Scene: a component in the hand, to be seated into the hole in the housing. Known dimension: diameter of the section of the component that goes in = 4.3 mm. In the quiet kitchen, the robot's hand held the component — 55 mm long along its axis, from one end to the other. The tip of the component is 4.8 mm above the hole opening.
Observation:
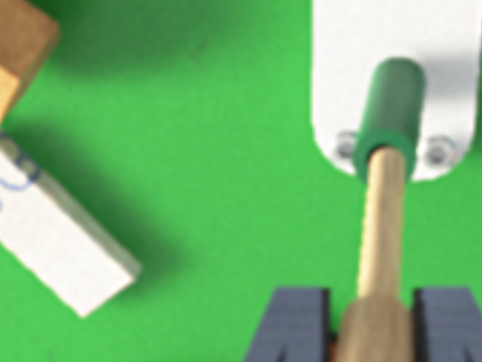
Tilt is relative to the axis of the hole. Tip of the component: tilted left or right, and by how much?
Left by 2°
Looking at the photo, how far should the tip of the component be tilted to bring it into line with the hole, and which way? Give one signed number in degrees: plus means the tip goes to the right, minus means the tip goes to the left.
2°
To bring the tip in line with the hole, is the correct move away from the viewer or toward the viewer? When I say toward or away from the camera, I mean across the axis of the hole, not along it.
away
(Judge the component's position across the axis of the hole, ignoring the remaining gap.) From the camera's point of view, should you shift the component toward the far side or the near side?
The far side
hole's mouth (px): [384, 160]
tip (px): [388, 163]
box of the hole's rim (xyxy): [367, 144, 401, 175]
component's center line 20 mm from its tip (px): [383, 239]
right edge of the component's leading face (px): [404, 165]
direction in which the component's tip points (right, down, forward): [0.08, -0.58, 0.81]
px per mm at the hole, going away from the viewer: 6.8
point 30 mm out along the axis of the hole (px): [364, 276]
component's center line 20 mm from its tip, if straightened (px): [375, 239]
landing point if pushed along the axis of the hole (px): [391, 147]
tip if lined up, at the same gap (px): [381, 176]
